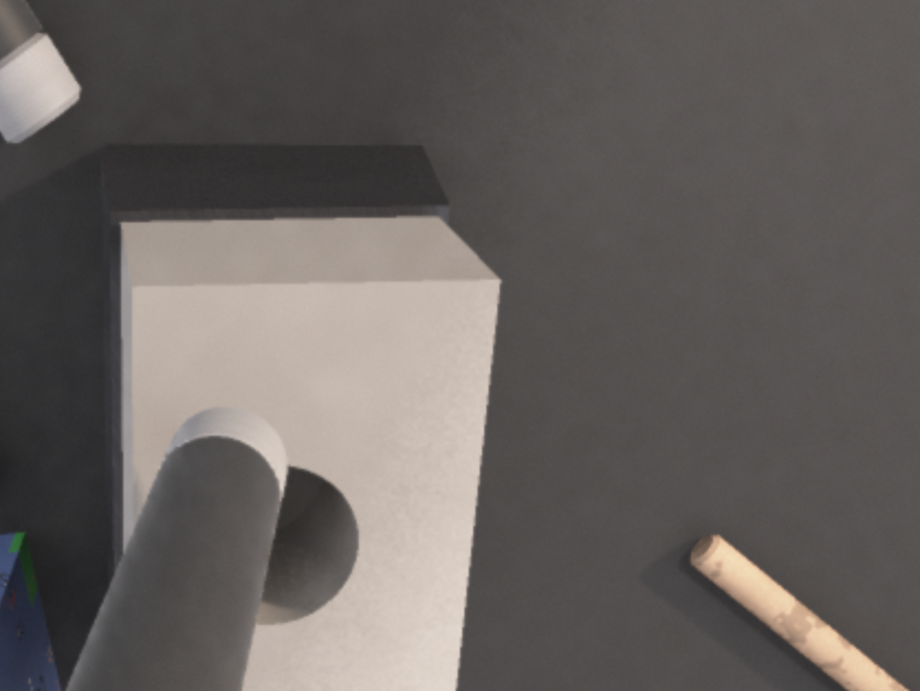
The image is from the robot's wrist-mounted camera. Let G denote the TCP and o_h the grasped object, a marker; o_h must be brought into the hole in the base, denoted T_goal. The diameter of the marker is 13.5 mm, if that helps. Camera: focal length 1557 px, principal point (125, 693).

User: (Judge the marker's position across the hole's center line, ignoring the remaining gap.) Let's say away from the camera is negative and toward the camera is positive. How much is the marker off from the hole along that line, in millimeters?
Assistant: +15.5 mm

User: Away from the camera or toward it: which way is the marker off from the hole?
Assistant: toward

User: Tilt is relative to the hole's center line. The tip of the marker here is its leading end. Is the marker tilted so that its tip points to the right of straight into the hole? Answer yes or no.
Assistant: yes

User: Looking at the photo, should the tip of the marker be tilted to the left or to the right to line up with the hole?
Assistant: To the left.

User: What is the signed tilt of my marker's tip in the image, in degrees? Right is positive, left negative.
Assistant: 10.9°

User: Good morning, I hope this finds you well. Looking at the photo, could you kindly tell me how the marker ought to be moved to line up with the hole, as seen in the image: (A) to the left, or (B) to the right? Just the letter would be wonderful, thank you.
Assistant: B

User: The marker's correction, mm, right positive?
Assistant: 2.2 mm

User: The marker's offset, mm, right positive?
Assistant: -2.2 mm

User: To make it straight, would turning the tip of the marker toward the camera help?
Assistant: Yes
